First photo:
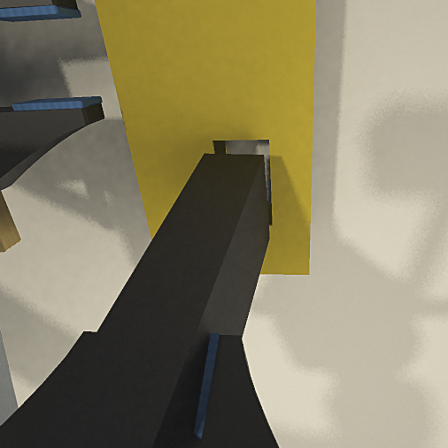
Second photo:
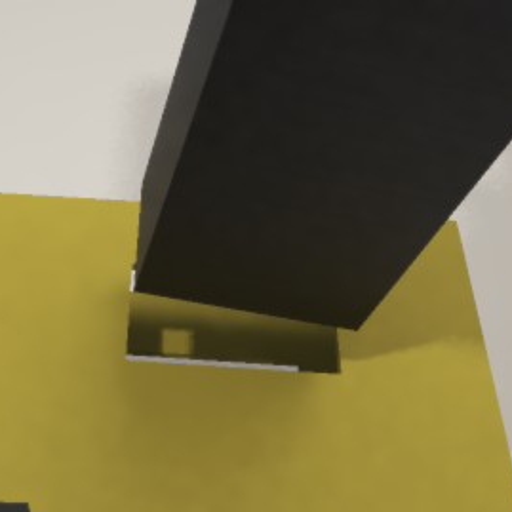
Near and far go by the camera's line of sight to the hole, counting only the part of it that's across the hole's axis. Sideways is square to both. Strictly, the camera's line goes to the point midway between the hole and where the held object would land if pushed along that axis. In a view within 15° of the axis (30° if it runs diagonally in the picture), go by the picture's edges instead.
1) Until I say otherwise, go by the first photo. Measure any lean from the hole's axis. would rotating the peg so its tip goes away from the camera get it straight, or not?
yes

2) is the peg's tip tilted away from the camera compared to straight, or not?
no

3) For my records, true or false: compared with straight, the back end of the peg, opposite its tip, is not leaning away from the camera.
False
